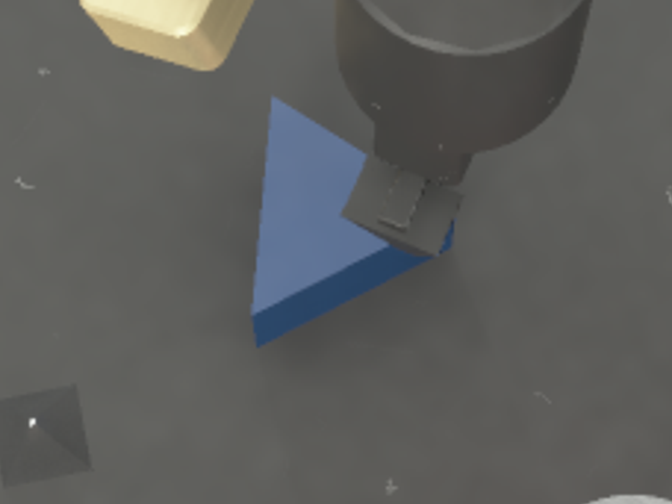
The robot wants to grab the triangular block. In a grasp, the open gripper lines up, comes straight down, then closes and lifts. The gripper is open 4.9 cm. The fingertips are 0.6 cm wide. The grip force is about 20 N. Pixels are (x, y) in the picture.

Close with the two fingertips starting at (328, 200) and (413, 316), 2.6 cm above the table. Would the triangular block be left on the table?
Yes.
